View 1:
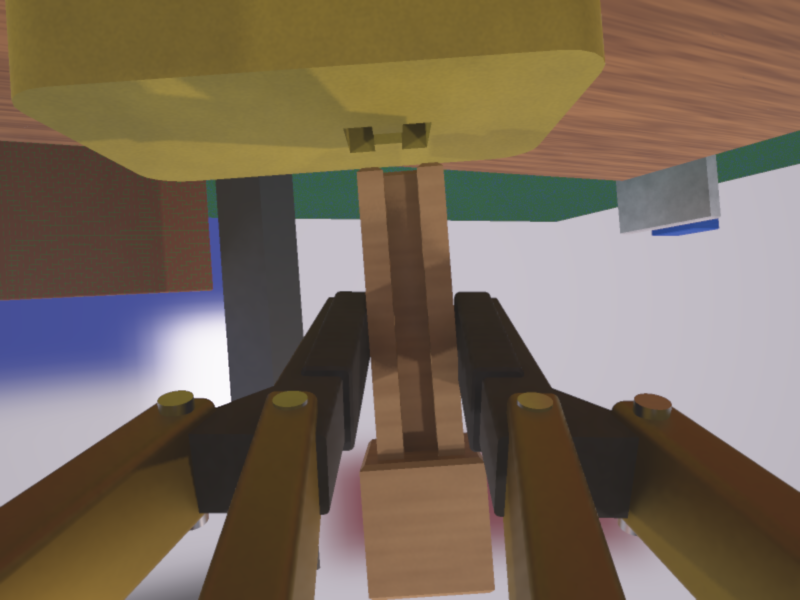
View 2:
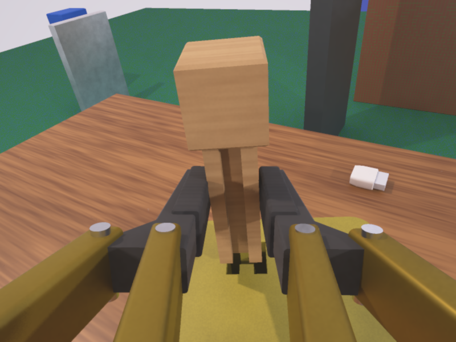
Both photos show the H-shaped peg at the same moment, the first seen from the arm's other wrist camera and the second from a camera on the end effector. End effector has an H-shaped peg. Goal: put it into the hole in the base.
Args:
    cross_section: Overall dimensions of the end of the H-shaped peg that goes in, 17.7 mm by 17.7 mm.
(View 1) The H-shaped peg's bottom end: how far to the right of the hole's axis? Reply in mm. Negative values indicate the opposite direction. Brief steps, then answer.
Tip at [400, 174], hole at [388, 138]
Gap along the axis ≈ 8.4 mm
Pushed straight in, it lands at [397, 135]
Its miss has a component of 9.4 px to the right
Scale that way ≈ 4.52 px/mm
Offset = 9.4 / 4.52 = 2.1 mm
Final answer: +2.1
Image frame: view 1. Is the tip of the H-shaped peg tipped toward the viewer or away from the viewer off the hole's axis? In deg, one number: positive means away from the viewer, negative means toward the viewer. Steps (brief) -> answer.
If it were straight, the H-shaped peg would be seen about 77° from end-on
It's seen about 77° from end-on
Its tail end leans 77 - 77 = 0°
Final answer: 0
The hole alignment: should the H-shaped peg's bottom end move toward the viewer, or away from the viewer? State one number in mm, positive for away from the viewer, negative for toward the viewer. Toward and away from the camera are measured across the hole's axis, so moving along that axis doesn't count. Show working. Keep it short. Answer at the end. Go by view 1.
View 1: tip at [400, 174], hole at [388, 138]
View 2: tip at [240, 248], hole at [246, 257]
Let g be the gap along the axis, d the offset away from view 1's camera, and s the offset to the right in view 1
s ≈ 2.1 mm
In view 1 it looks 7.6 mm out along the axis: 0.96 g + 0.29 d = 7.6
In view 2 it looks 4.2 mm out along the axis: 0.63 g + 0.78 d + 0.04 s = 4.2
Solving: g = 8.4 mm, d = -1.5 mm
Final answer: +1.5
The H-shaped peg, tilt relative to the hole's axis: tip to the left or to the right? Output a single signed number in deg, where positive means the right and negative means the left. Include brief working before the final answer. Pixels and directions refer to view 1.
Tip at [400, 174]
50 mm back along its center line: [417, 401]
If it were straight, that would be at [417, 401]
The difference has a component of 0.0 px to the right
At about 4.59 px/mm, that's 0.0 / 4.59 = 0.0 mm
Its tail end leans asin(0.0 / 50) = 0° that way
Final answer: 0
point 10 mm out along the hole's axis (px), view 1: [391, 183]
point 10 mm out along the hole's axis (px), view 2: [245, 242]
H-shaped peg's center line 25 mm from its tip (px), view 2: [236, 206]
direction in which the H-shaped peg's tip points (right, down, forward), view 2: [0.09, 0.80, 0.59]
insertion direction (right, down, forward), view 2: [0.09, 0.80, 0.59]
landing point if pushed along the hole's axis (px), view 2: [242, 260]
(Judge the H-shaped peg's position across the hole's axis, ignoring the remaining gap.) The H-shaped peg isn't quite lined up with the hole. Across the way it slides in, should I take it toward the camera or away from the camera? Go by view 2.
away
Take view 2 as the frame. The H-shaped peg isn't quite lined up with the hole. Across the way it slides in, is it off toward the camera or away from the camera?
toward
